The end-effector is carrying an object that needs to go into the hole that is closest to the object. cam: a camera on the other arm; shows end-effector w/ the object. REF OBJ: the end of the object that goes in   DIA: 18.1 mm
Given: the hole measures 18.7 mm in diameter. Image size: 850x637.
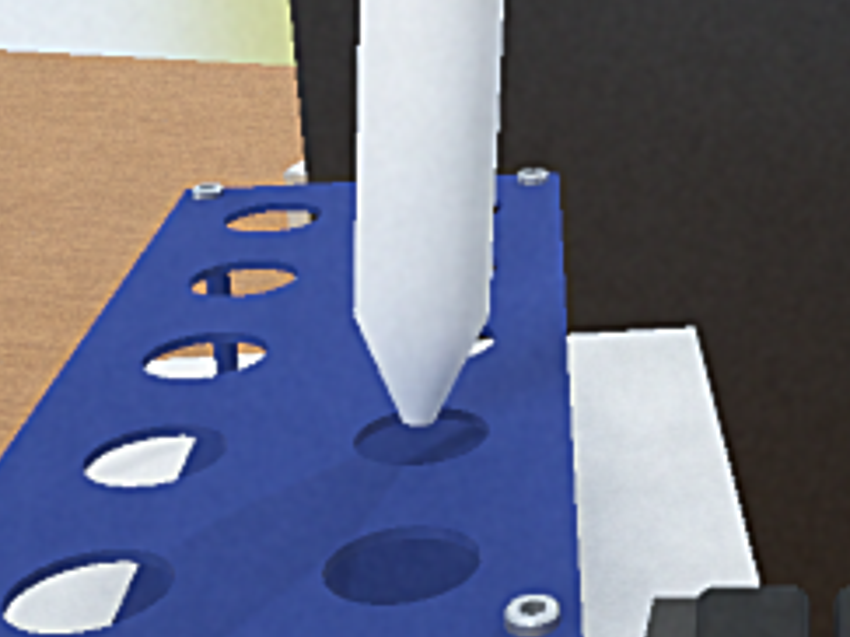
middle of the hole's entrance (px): (421, 435)
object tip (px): (418, 418)
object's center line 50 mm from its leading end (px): (430, 76)
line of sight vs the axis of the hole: 65.1 degrees
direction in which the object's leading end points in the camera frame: [-0.11, 0.95, 0.30]
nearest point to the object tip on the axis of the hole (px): (420, 421)
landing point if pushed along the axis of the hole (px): (419, 432)
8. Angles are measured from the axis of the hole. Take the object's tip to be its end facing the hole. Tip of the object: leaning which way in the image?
Left
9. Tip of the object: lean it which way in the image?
Right
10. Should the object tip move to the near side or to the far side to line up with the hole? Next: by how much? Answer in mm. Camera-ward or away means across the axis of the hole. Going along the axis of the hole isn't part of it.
near side, 1.0 mm
